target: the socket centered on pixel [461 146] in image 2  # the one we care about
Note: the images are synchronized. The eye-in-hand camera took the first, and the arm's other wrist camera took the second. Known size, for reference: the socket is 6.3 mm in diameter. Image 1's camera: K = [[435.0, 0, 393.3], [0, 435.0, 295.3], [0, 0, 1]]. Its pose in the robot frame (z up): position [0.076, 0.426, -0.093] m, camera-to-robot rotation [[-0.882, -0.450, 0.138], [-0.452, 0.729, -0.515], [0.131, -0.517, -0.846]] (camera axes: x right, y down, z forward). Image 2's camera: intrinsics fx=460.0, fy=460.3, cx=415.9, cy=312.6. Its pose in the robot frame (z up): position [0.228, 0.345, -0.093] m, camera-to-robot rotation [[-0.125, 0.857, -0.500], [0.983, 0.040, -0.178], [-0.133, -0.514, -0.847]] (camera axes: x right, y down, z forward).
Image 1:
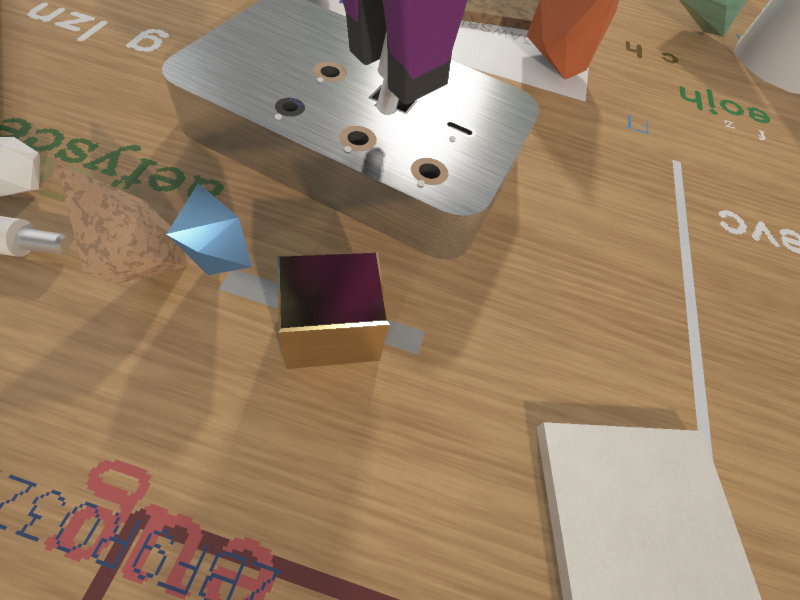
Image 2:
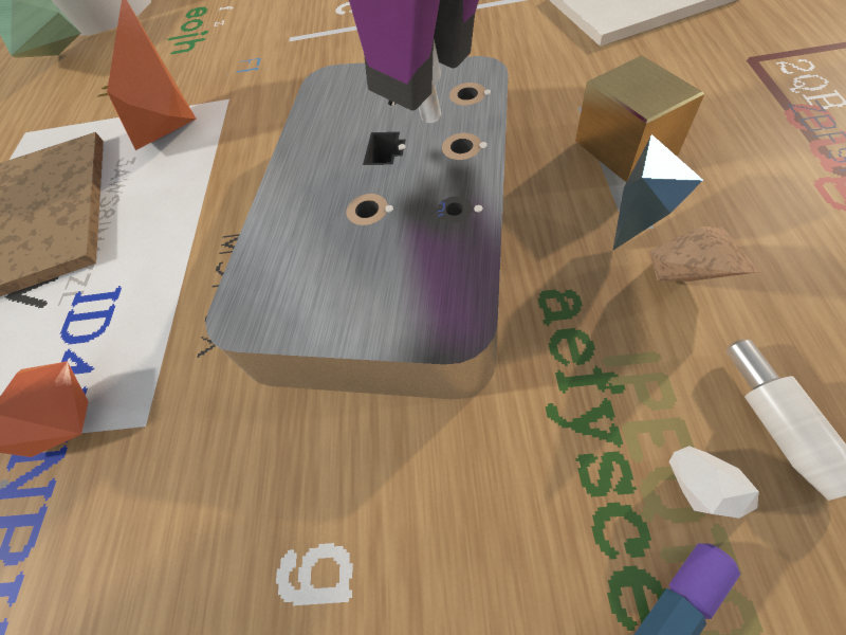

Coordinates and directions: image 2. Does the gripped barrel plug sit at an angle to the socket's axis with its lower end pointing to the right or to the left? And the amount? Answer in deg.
Right, 6 degrees
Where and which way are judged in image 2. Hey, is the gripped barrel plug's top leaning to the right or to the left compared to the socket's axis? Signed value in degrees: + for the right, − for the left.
-6
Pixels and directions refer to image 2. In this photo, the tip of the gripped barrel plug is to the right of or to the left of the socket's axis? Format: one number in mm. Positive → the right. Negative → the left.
-7.4
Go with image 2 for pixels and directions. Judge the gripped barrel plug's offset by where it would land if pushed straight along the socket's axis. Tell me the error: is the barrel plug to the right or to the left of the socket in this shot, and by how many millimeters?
To the left, 7.4 millimeters
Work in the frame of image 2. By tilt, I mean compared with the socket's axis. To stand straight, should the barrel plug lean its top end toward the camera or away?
toward
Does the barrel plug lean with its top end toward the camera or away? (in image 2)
away
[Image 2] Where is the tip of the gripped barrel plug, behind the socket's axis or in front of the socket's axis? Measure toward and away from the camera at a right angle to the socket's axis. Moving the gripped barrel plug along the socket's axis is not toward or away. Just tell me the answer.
Behind
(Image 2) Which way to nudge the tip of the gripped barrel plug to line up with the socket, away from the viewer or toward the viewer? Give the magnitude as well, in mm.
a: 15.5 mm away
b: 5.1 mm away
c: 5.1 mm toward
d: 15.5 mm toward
c
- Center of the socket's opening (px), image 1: x=358, y=138
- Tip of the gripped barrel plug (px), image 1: x=385, y=111
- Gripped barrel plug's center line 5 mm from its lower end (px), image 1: x=389, y=95
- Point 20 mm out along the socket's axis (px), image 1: x=362, y=72
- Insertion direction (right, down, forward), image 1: [-0.13, 0.52, 0.85]
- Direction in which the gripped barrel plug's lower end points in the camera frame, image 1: [-0.26, 0.57, 0.78]
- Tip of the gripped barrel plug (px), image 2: x=431, y=118
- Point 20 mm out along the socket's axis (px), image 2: x=457, y=77
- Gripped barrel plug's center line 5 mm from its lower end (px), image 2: x=427, y=101
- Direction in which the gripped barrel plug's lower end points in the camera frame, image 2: [0.24, 0.58, 0.78]
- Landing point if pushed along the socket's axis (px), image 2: x=434, y=137
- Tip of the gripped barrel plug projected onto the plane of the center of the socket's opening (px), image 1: x=382, y=128
